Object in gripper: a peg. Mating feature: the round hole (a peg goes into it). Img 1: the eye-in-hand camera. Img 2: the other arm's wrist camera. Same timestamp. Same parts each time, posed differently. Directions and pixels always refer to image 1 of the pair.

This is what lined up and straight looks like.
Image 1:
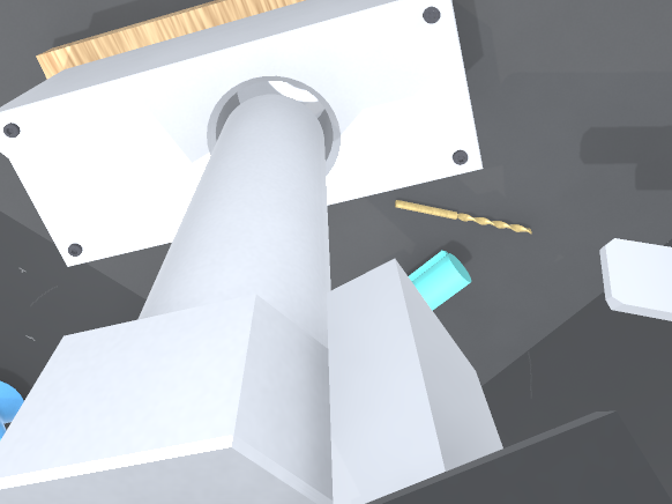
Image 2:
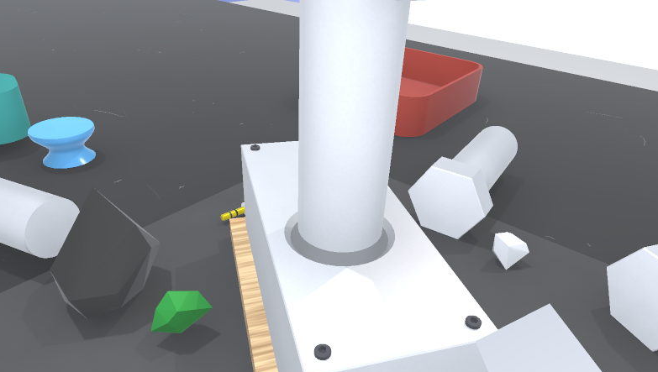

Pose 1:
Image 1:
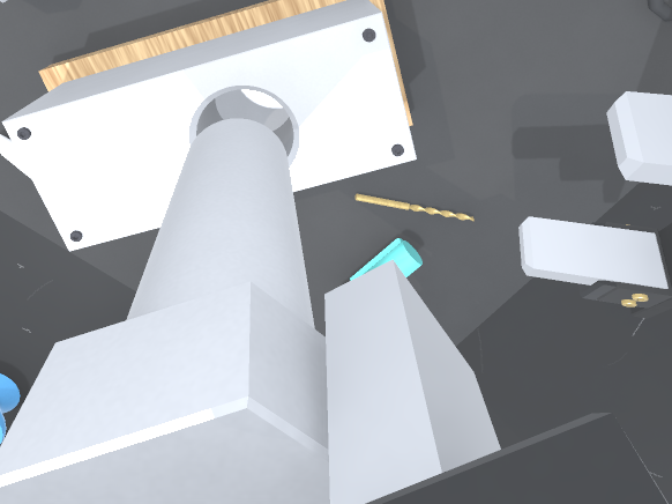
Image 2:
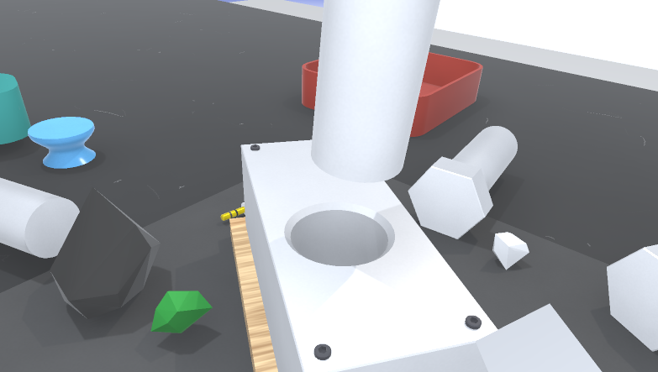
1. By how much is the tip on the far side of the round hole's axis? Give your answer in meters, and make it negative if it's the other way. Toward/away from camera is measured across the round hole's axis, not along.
-0.0037
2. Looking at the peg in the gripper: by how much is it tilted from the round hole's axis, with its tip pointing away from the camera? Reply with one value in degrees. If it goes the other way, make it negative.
4
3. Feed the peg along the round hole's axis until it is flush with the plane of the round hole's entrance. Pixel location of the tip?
(247,127)
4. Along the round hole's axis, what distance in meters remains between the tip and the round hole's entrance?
0.0272 m

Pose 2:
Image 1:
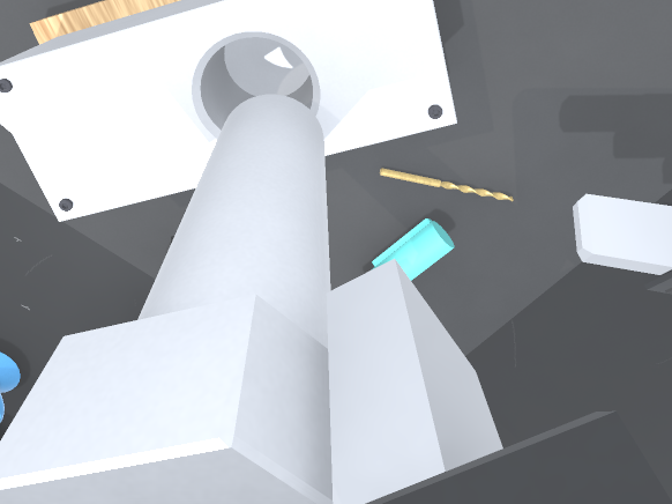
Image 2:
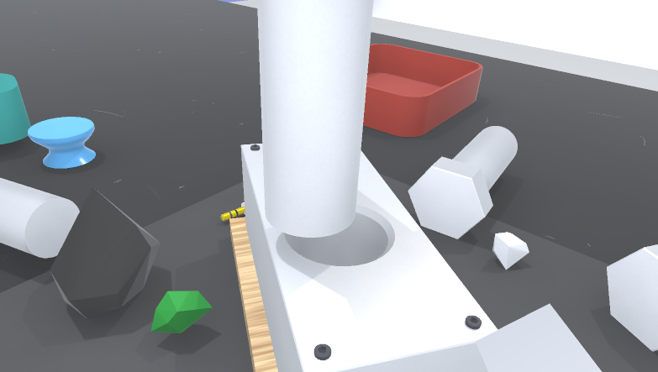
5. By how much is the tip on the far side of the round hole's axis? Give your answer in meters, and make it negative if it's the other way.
0.0078
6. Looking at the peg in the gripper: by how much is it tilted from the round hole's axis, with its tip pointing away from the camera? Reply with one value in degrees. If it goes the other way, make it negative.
0
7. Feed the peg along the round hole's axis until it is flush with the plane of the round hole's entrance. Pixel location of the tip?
(275,126)
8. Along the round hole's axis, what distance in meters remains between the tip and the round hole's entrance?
0.0106 m

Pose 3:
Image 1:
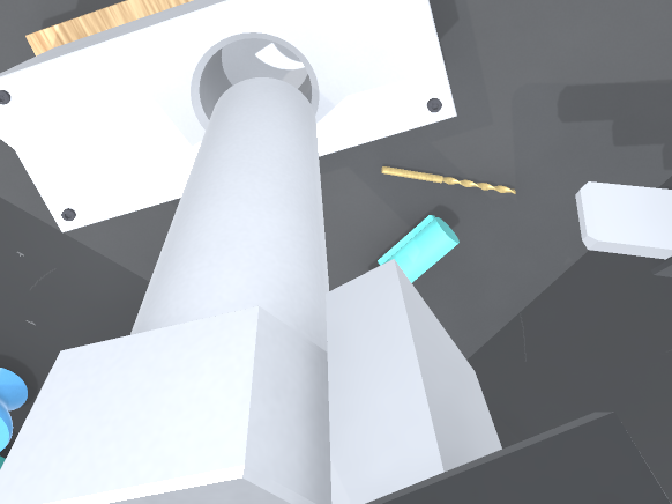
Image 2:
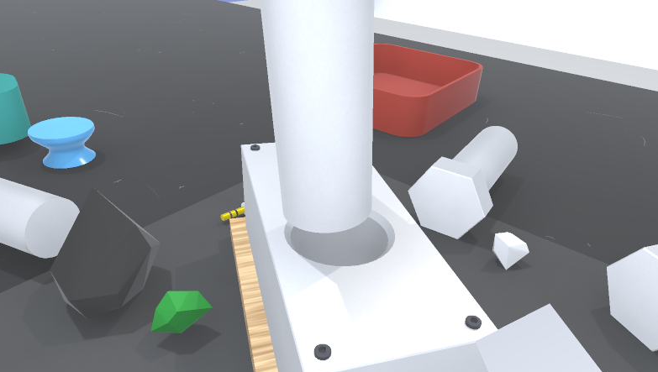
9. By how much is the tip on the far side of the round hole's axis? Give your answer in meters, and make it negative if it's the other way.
0.0034
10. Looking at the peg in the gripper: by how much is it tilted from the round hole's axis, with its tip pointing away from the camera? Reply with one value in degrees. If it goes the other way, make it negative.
-4
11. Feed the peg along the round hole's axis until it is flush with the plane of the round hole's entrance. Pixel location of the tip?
(267,110)
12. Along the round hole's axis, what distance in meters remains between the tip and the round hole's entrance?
0.0109 m

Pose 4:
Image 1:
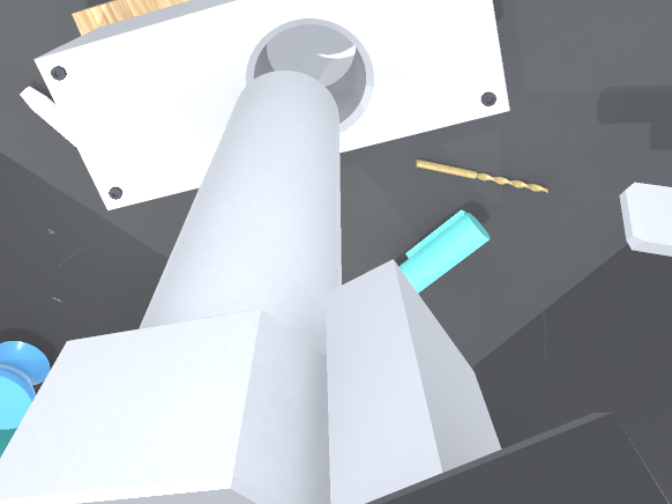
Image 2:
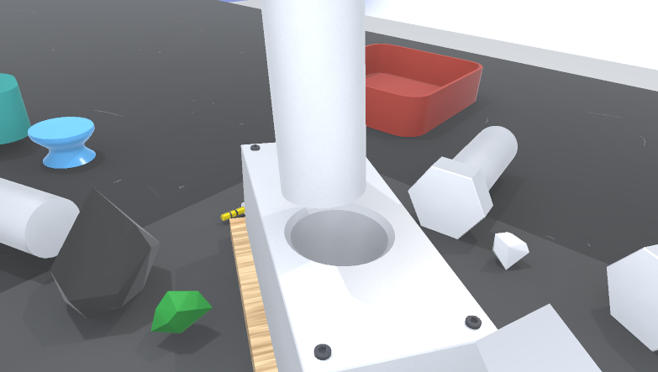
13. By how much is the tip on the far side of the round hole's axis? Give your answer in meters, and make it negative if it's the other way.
0.0063
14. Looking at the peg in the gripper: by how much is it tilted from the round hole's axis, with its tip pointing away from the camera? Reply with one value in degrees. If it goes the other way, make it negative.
-5
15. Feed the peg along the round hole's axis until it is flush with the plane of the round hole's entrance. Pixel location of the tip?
(289,101)
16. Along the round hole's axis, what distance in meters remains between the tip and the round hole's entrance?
0.0127 m
